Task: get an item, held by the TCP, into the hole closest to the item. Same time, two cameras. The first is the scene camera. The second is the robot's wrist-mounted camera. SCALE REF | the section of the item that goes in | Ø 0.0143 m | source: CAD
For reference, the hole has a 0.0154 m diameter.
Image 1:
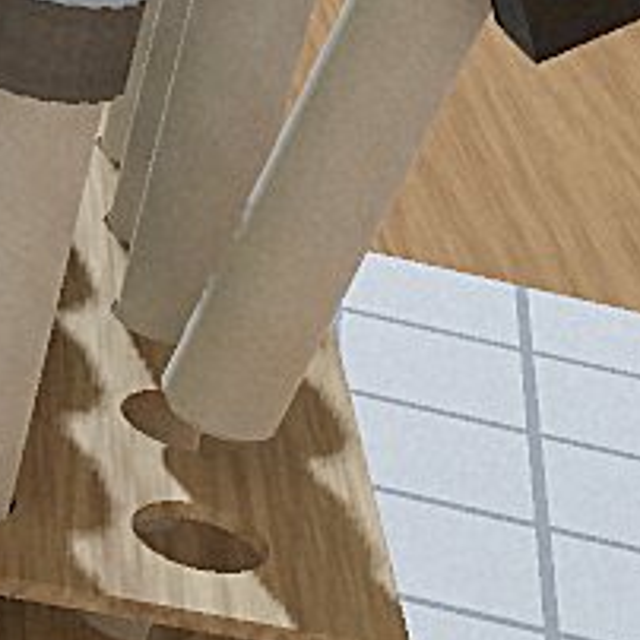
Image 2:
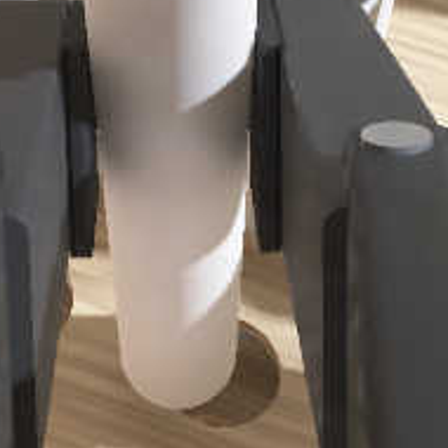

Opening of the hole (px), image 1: (184, 420)
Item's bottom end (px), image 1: (214, 412)
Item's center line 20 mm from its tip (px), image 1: (287, 265)
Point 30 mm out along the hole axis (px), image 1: (245, 187)
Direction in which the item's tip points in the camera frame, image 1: [-0.33, 0.82, 0.47]
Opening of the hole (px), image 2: (220, 369)
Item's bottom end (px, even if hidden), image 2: (178, 353)
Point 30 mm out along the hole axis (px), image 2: (245, 234)
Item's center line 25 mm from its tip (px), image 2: (176, 273)
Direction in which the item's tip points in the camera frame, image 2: [0.00, 0.61, 0.79]
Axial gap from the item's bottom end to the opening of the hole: 4.2 mm
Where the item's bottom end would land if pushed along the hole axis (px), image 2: (176, 370)
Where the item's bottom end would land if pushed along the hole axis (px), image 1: (206, 443)

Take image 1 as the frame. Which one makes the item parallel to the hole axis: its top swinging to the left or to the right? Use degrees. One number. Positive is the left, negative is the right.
11

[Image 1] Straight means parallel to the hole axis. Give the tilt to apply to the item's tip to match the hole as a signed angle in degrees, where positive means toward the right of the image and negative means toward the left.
+11°

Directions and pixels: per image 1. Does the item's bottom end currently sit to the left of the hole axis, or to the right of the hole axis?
Right

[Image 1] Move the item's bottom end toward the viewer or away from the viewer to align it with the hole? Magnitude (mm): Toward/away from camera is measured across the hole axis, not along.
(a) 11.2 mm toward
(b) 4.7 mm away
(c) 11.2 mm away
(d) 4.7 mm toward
b

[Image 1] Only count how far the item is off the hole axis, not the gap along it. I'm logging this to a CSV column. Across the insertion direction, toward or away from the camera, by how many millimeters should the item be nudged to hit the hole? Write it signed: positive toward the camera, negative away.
-4.7

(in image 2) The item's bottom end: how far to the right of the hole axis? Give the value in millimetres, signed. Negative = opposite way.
-5.5

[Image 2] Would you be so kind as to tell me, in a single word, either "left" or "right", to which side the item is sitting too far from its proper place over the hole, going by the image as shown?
left
